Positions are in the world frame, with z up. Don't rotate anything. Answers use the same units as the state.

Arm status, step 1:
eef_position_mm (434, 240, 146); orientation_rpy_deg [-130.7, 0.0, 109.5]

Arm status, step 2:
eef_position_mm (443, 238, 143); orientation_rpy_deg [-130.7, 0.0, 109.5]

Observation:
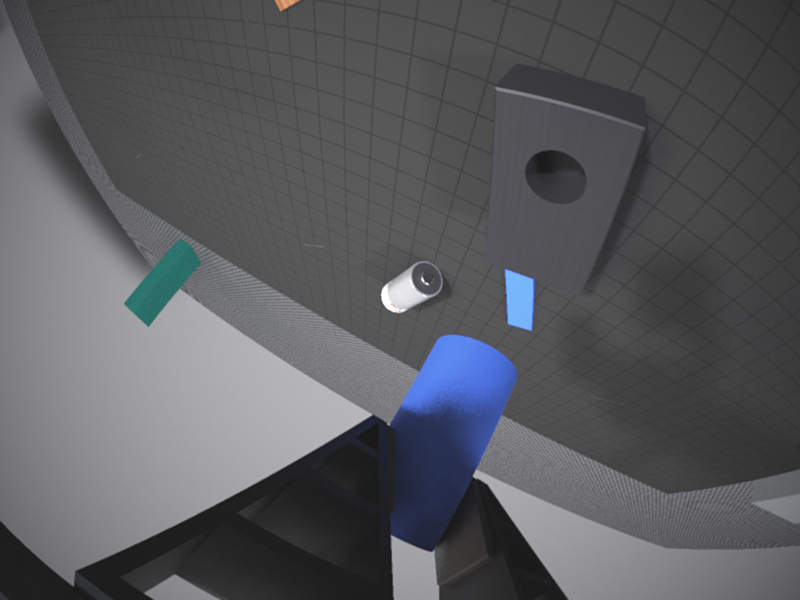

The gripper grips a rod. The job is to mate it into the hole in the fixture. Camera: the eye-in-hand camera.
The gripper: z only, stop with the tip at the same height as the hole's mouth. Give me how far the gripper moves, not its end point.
(0, 0, -82)

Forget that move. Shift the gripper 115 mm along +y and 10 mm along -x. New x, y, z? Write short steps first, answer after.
Now at (443, 238, 143)
Move by (-10, 115, 0)
x: 443 - 10 = 433
y: 238 + 115 = 353
z: 143 + 0 = 143
Answer: (433, 353, 143)

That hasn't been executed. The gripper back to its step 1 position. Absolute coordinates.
(434, 240, 146)
